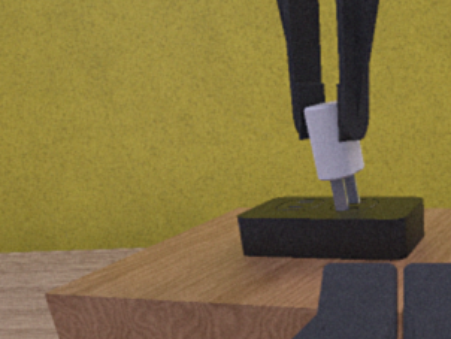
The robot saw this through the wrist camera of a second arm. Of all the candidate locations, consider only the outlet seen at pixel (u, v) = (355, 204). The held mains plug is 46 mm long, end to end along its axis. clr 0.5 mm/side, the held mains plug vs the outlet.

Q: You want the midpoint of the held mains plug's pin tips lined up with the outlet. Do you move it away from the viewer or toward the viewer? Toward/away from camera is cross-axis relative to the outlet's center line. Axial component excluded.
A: Away
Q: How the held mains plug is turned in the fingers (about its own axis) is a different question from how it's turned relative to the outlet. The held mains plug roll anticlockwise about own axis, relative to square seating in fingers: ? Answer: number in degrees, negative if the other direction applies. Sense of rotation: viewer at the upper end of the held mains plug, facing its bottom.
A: 7
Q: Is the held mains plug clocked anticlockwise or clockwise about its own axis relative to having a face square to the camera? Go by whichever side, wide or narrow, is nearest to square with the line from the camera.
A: Clockwise
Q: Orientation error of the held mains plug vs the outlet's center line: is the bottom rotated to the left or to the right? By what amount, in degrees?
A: Right, 6°
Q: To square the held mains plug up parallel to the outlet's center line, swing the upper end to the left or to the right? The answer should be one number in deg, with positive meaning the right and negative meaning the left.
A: 6
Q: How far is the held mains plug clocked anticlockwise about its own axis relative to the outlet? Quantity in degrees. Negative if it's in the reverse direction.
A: -5
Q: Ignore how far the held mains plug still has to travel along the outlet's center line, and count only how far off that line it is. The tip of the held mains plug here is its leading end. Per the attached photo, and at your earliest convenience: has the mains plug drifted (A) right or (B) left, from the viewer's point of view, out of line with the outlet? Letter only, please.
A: B
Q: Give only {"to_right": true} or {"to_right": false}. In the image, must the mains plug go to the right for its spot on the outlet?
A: {"to_right": true}
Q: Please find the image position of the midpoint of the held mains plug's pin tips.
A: (348, 207)
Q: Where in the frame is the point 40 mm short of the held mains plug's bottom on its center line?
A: (331, 118)
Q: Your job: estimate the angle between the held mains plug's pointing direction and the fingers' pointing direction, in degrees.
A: 9°
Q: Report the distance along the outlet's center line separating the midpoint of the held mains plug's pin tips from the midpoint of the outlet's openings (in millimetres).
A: 1.5 mm
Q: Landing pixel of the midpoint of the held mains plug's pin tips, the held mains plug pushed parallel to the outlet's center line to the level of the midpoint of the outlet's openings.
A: (348, 210)
